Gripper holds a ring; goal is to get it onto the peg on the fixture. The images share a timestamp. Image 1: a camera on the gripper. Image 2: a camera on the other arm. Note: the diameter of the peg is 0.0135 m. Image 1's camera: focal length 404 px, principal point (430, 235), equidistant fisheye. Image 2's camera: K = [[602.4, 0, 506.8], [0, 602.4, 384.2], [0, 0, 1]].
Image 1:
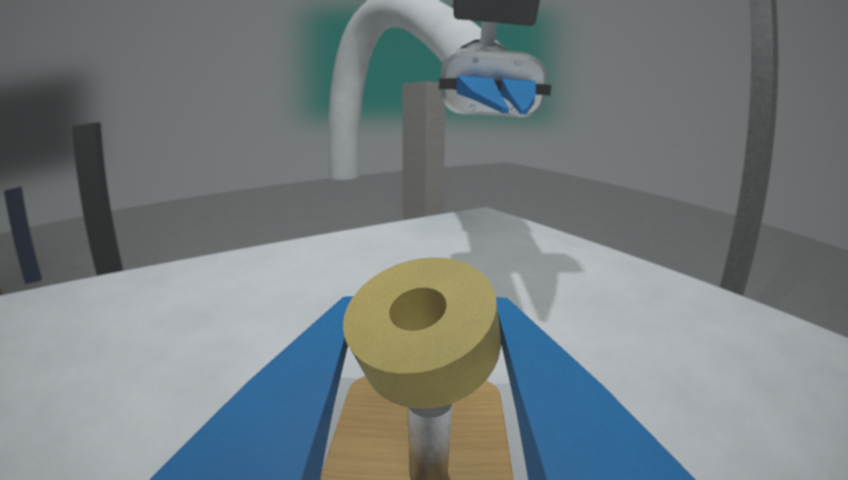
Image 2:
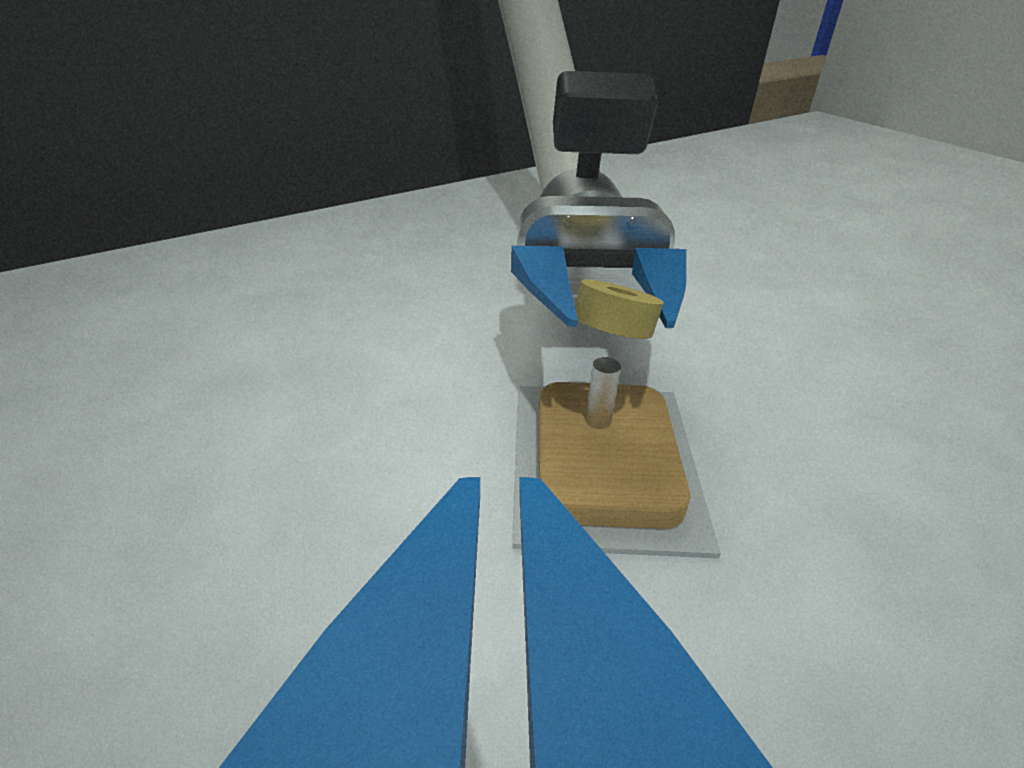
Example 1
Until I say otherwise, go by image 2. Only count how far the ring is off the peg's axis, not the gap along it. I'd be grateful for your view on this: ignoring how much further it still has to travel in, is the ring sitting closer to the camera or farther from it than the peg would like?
farther
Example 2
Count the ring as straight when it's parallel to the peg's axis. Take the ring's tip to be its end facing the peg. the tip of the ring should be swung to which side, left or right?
right
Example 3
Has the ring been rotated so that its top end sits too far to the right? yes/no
yes
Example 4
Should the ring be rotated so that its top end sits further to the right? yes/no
no
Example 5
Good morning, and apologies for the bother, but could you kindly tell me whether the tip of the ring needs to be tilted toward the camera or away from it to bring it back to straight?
Away
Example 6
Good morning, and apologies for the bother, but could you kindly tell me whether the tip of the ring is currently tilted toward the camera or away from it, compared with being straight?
Toward
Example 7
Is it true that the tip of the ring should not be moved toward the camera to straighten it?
Yes
